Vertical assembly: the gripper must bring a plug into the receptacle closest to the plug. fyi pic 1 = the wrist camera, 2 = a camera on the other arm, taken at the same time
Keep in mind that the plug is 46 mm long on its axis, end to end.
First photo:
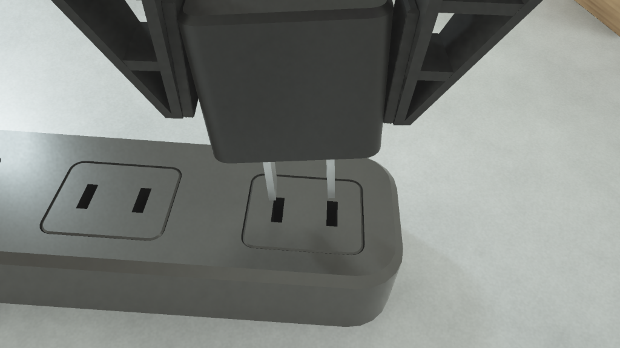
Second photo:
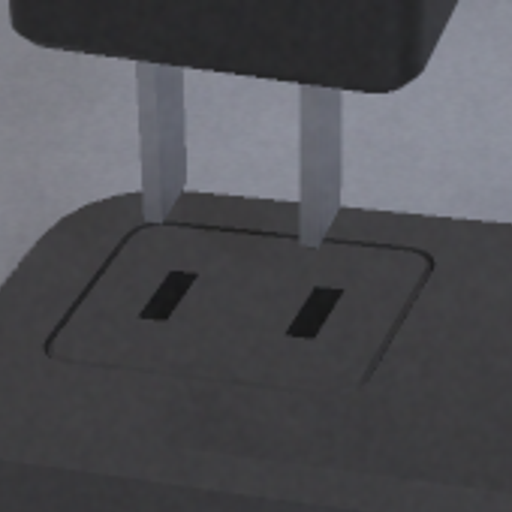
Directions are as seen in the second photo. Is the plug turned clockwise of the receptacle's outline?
No.
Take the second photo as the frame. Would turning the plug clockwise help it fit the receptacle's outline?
Yes.
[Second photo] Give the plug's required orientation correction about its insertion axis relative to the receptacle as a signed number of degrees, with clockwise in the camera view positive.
4°
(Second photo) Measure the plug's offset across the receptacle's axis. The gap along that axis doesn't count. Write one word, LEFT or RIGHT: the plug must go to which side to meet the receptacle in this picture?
LEFT
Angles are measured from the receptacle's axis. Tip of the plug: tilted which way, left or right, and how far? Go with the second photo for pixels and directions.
5° to the left
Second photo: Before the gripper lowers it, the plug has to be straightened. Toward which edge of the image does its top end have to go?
Left
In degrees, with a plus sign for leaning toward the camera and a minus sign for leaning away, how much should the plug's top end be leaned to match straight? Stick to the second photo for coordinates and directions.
-3°
